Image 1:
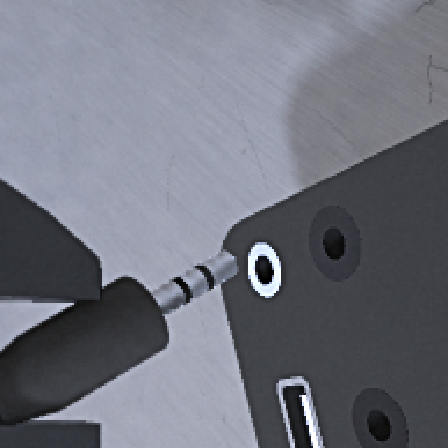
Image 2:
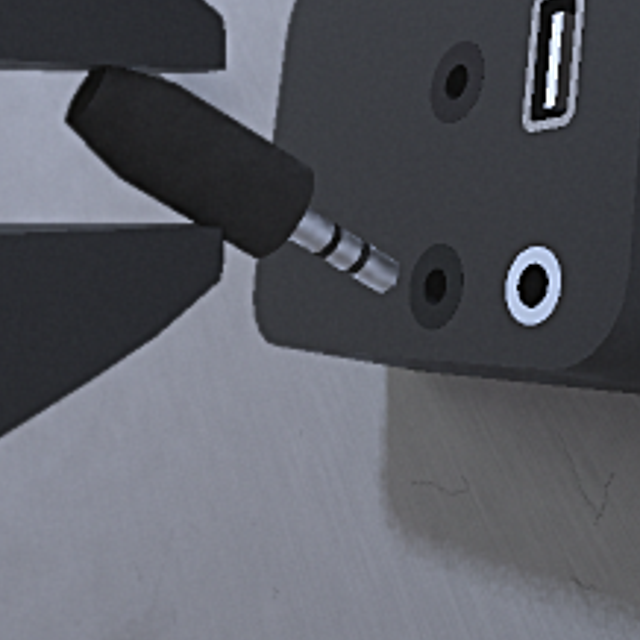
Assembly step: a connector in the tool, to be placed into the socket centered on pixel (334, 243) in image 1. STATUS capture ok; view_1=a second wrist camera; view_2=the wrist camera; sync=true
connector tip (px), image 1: [231, 261]
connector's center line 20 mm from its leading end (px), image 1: [101, 336]
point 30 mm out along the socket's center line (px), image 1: [110, 284]
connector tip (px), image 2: [390, 278]
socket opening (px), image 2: [435, 286]
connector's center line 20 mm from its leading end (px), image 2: [228, 180]
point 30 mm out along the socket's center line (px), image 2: [178, 235]
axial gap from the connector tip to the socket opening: 9.9 mm
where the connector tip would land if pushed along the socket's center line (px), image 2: [475, 295]
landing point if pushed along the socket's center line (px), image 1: [298, 248]

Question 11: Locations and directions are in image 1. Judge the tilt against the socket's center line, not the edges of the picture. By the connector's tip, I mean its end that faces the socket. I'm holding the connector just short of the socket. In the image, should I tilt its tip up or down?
Down

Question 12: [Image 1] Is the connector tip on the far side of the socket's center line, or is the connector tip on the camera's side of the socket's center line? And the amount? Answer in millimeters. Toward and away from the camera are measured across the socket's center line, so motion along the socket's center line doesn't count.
6.9 mm to the far side

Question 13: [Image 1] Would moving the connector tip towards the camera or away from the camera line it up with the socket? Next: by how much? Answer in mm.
6.9 mm towards

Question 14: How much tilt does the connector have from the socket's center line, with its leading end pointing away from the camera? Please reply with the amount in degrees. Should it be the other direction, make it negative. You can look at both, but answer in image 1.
0
